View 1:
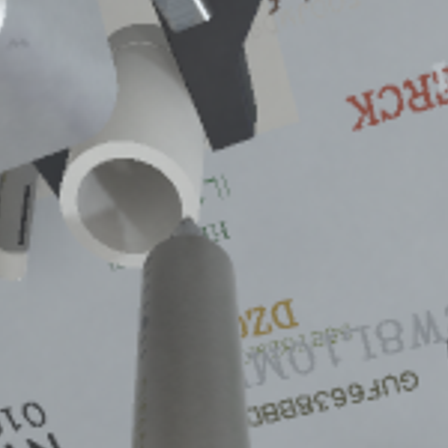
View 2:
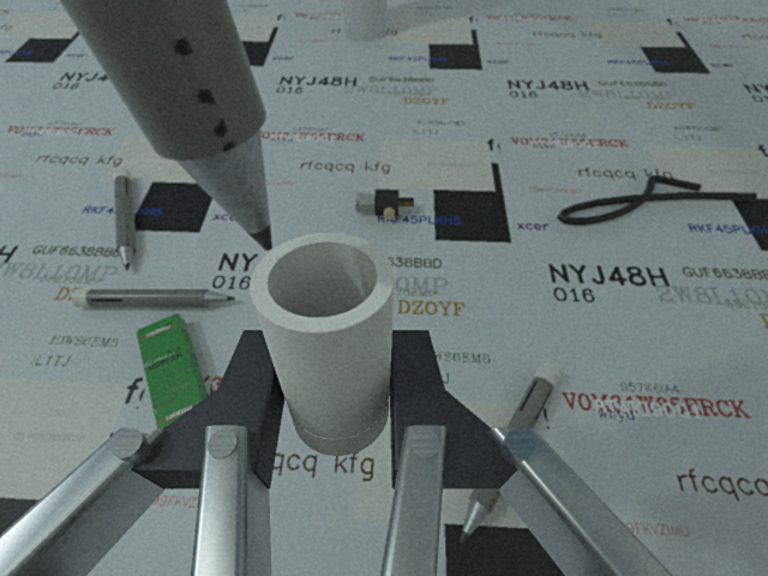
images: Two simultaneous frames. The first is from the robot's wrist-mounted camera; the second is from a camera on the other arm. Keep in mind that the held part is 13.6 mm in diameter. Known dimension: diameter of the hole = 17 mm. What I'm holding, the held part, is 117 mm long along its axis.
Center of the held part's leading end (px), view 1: (188, 220)
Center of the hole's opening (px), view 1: (129, 207)
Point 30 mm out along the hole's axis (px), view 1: (109, 323)
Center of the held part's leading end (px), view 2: (268, 247)
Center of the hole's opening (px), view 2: (322, 276)
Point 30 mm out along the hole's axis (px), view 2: (293, 62)
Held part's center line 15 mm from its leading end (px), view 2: (229, 166)
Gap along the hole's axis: 2.6 mm
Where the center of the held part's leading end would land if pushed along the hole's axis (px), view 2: (271, 259)
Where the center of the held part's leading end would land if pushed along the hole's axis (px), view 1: (189, 211)

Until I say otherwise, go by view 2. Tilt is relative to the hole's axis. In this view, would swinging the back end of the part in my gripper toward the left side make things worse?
Yes

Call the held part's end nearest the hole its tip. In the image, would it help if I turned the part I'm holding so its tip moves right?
No

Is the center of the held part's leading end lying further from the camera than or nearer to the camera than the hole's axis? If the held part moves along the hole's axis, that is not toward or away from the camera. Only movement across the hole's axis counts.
Further

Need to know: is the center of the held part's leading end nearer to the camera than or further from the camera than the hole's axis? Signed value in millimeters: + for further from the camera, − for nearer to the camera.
6.1

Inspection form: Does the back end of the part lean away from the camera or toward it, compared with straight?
The back end leans 4° toward the camera.

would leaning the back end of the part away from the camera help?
yes
